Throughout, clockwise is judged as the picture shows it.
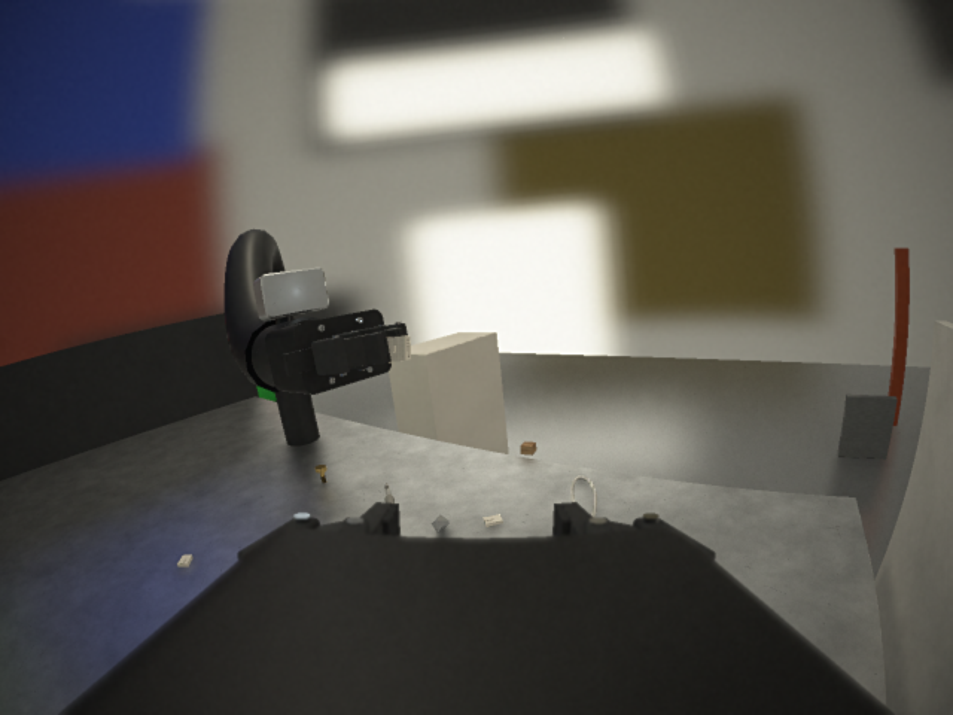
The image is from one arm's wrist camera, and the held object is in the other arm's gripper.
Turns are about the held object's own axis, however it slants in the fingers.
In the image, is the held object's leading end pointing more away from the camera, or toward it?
toward
